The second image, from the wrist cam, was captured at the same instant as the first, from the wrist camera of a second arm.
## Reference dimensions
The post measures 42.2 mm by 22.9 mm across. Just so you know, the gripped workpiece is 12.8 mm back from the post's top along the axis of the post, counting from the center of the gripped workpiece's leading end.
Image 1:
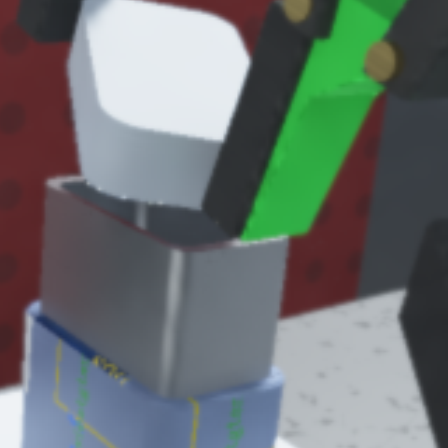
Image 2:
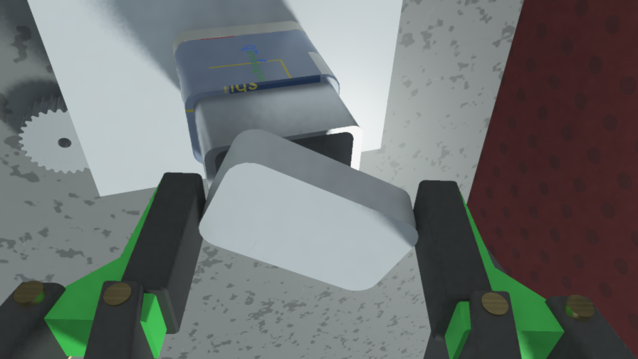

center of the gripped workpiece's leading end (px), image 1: [155, 128]
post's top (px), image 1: [161, 206]
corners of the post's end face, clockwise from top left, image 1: [39, 180], [144, 169], [298, 236], [183, 254]
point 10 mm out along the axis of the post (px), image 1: [166, 148]
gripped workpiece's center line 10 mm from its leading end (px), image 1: [171, 75]
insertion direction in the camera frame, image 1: [-0.06, 0.95, 0.30]
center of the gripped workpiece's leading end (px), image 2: [310, 198]
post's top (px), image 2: [287, 170]
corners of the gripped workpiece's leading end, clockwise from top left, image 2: [243, 120], [420, 195], [362, 259], [202, 201]
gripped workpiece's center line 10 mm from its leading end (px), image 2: [309, 227]
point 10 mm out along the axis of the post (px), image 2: [297, 195]
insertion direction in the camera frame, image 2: [-0.30, -0.63, 0.71]
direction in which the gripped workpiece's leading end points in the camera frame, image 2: [0.01, -0.65, 0.76]
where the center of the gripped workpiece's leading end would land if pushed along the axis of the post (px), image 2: [296, 167]
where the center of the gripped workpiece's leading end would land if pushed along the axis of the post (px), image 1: [148, 202]

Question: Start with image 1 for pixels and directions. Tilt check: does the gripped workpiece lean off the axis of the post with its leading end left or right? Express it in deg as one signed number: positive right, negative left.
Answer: -11

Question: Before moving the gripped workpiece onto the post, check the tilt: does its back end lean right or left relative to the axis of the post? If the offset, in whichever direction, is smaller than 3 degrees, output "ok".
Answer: right

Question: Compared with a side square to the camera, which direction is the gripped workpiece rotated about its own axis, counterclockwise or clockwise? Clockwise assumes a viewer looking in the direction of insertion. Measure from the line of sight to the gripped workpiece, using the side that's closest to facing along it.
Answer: counterclockwise

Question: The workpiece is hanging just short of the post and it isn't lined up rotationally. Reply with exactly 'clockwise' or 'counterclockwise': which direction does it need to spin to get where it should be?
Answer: counterclockwise

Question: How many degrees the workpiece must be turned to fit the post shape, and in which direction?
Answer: 26° counterclockwise

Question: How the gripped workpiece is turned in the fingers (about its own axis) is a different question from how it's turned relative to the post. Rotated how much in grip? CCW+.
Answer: -26°

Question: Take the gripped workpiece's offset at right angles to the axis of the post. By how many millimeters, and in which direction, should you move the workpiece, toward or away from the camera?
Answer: 1.6 mm toward the camera

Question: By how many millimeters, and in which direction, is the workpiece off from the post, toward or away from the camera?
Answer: 1.6 mm away from the camera

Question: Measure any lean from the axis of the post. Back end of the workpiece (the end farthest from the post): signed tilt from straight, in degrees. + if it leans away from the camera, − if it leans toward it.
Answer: -15°

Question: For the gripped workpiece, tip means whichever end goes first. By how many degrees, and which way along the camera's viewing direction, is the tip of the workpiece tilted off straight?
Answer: 15° away from the camera

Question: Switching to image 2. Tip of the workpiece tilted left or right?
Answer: Right

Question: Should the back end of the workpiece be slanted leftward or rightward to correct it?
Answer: It should be slanted rightward.
